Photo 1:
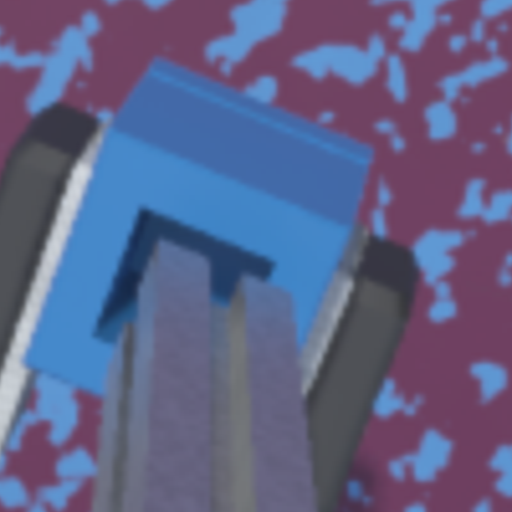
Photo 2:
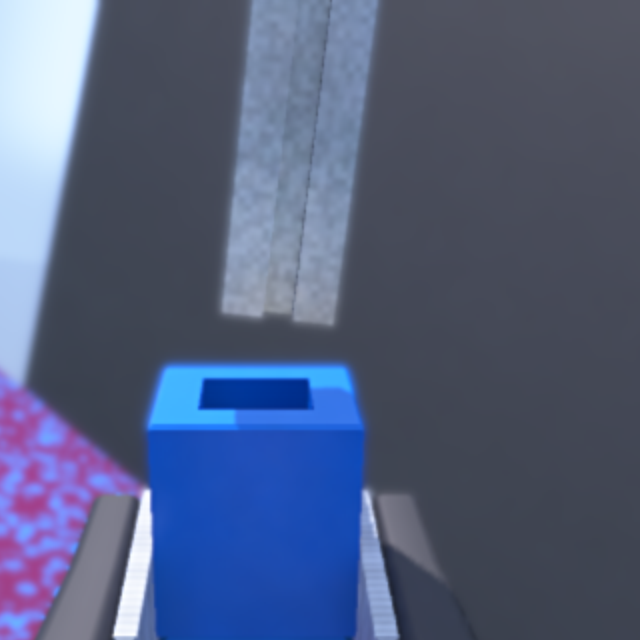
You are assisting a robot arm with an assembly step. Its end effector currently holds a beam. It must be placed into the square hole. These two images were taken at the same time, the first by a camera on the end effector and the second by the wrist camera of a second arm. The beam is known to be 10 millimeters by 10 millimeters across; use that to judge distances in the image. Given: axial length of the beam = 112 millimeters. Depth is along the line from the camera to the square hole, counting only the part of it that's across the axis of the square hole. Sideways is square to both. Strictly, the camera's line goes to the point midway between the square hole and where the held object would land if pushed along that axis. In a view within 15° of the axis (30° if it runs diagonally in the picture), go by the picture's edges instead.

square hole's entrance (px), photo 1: (183, 299)
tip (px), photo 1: (199, 330)
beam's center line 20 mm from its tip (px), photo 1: (198, 419)
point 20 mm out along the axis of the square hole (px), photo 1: (146, 379)
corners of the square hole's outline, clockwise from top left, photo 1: (140, 205), (276, 261), (224, 391), (91, 337)
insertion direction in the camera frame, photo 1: [0.08, -0.44, 0.90]
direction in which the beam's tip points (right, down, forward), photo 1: [-0.03, -0.45, 0.89]
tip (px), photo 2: (277, 308)
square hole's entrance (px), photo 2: (256, 393)
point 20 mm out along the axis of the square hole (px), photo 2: (256, 173)
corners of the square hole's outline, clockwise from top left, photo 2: (203, 377), (308, 377), (314, 410), (197, 410)
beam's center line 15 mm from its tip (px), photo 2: (297, 138)
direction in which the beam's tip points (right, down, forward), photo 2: [-0.11, 0.93, 0.36]
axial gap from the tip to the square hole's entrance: 7.9 mm
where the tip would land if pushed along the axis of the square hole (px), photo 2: (276, 391)
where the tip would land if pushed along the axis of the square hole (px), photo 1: (211, 301)
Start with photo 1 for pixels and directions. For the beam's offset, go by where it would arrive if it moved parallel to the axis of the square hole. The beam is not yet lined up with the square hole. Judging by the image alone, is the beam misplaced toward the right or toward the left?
Toward the right
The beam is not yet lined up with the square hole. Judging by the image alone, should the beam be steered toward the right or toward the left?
Toward the left
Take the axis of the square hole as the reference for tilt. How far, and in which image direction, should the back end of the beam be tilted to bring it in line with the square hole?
6.2° to the left
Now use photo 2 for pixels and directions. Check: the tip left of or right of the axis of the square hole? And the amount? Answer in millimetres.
2.0 mm right
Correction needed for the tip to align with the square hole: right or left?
left
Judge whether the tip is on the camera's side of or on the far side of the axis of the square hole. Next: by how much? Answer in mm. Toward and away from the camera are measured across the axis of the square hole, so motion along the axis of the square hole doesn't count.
0.7 mm to the far side
